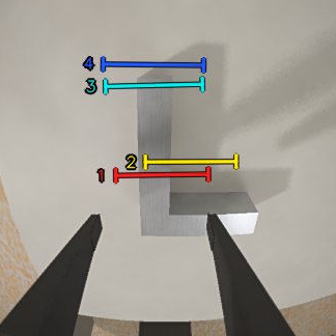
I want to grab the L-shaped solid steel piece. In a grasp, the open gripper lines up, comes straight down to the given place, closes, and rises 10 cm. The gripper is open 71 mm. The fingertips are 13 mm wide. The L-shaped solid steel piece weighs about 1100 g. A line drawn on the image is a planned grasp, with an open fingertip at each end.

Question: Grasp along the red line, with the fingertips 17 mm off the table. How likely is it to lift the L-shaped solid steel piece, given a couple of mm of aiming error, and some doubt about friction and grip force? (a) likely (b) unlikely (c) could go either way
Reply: a
